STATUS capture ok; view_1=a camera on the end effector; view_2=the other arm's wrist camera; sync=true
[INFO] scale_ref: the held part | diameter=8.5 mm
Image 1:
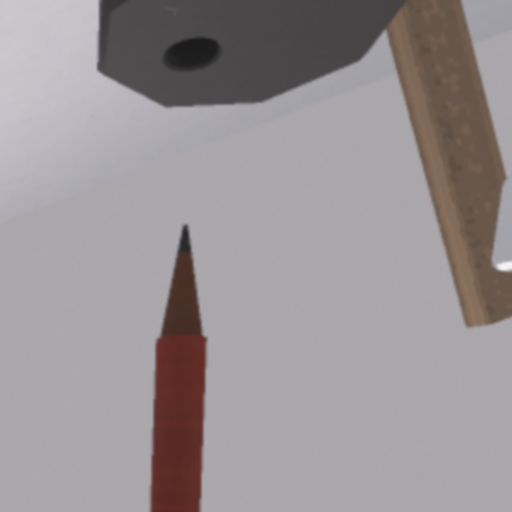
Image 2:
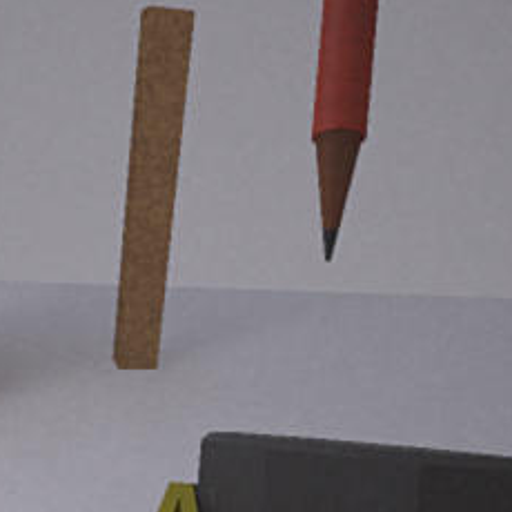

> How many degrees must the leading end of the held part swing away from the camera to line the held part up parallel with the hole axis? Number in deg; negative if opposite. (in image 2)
0
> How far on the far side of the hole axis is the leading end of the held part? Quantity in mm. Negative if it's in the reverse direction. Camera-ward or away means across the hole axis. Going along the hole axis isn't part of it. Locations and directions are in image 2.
0
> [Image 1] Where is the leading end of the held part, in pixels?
(185, 225)
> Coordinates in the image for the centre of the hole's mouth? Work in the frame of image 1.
(191, 55)
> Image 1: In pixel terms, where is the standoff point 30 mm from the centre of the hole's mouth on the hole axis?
(185, 233)
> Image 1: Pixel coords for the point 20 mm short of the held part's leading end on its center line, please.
(181, 341)
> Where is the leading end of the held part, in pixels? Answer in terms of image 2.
(327, 261)
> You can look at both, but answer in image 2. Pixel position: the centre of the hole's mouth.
(313, 439)
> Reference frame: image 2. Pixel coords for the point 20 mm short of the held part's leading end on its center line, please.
(338, 135)
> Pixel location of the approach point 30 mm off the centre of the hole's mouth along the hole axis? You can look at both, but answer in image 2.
(329, 252)
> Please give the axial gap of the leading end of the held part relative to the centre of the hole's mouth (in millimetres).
28
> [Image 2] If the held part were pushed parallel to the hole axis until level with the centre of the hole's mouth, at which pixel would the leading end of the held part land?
(312, 439)
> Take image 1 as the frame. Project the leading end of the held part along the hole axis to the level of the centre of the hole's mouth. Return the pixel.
(191, 55)
